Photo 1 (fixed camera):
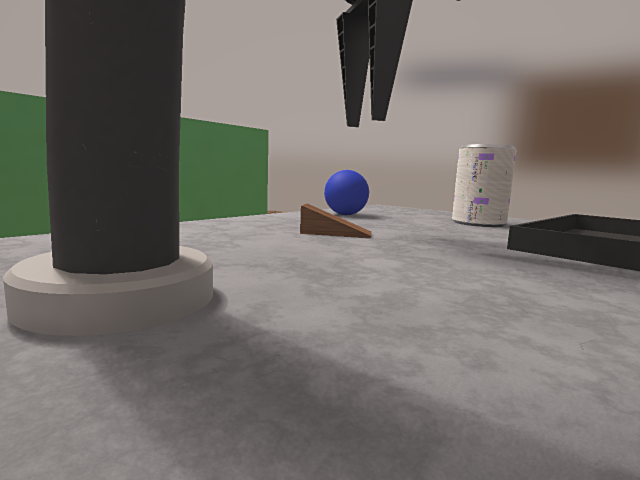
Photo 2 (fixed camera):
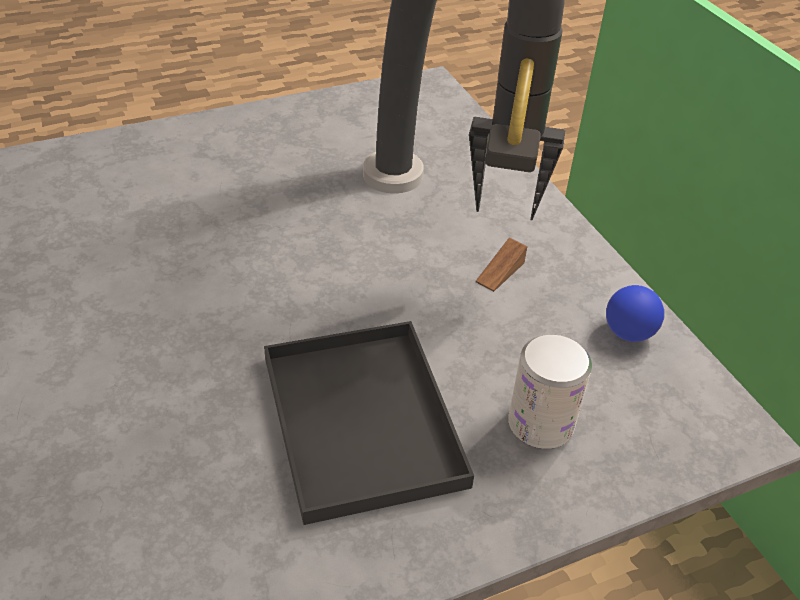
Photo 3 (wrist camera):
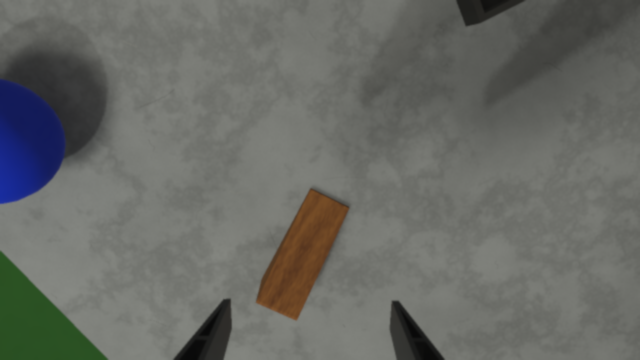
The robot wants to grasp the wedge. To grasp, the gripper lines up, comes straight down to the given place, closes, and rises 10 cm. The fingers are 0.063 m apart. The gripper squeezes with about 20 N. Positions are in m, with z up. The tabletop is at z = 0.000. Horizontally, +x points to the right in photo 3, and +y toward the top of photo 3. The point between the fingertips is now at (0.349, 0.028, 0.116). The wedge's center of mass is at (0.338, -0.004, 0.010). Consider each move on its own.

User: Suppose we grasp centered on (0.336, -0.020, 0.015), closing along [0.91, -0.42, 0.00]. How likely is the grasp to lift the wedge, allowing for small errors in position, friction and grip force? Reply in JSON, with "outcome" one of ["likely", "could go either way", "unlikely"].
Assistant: {"outcome": "likely"}

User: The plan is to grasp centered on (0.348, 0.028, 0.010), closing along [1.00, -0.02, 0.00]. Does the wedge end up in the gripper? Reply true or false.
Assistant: false
